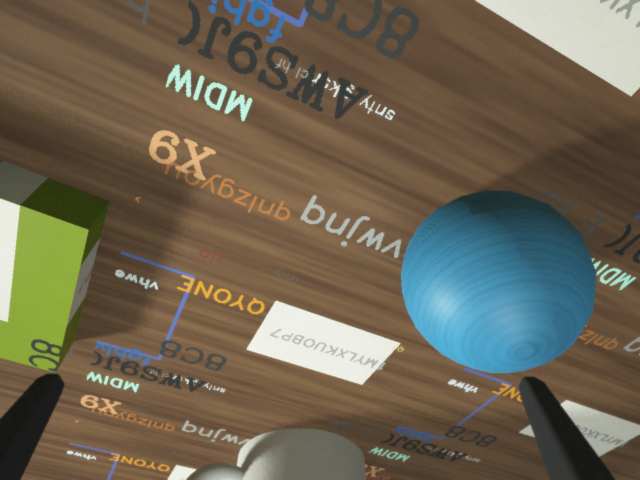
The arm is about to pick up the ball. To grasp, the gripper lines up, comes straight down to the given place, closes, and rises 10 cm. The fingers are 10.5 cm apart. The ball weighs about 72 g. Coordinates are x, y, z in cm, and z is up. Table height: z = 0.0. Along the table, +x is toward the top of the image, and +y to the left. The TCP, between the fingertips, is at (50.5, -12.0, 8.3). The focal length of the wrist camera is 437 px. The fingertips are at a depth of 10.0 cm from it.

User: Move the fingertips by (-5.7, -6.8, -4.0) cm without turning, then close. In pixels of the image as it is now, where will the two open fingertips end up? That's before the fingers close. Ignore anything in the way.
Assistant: (344, 377) and (621, 379)

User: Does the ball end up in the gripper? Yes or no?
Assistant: No
